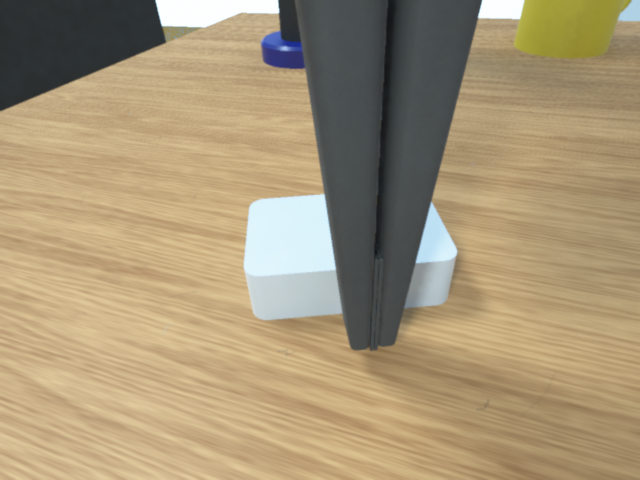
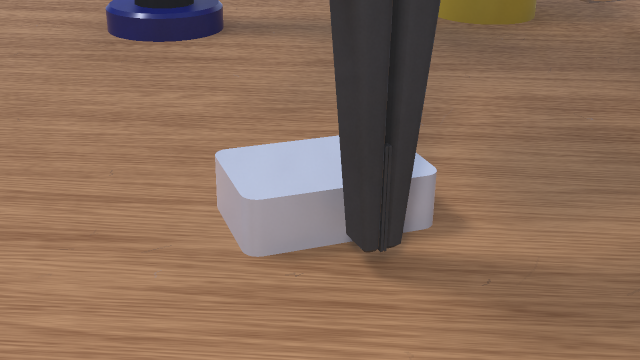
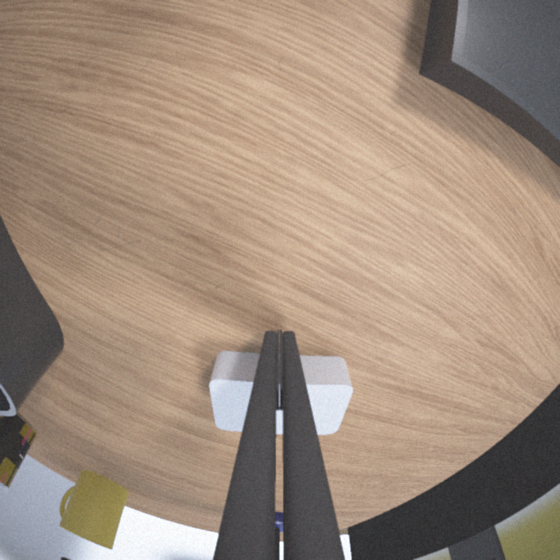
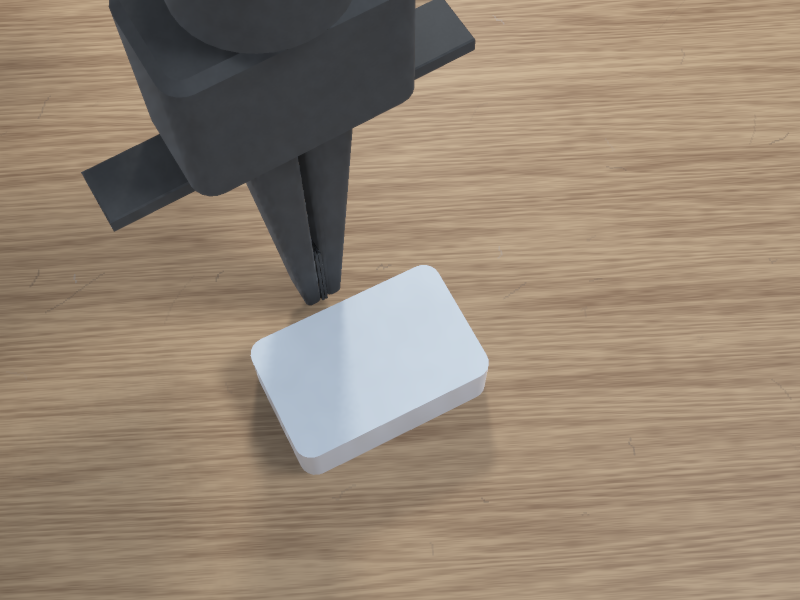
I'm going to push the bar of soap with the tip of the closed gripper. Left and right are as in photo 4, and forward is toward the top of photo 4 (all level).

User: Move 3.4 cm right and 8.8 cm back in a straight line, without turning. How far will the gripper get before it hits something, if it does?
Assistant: About 0.9 cm
